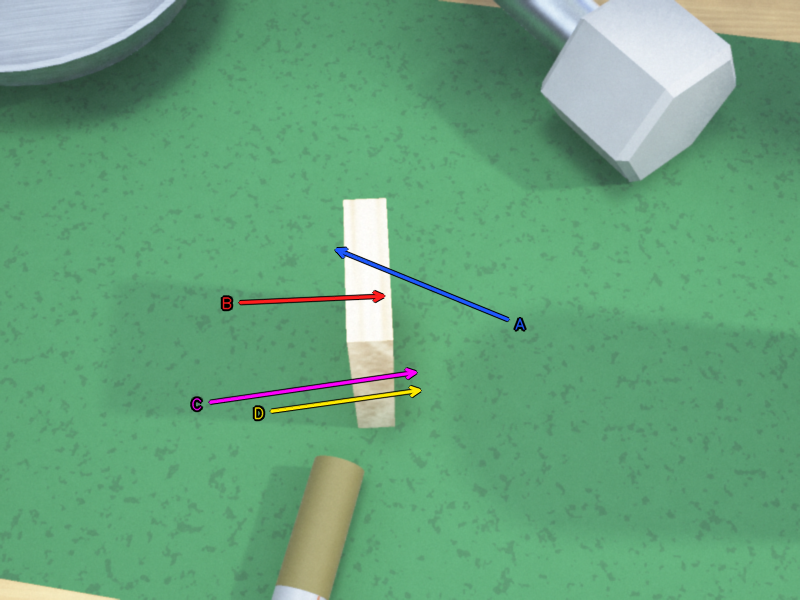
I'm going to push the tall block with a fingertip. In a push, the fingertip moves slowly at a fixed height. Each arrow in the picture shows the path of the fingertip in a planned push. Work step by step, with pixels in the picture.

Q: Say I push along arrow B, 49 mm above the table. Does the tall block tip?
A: Center of mass: [371, 321]
Path: [240, 302] to [382, 296]
The push is 49 mm up, and the edge of the base is 6 mm past the center of mass.
Tipping takes table friction over about 0.1, and most tables have more.
Answer: Yes
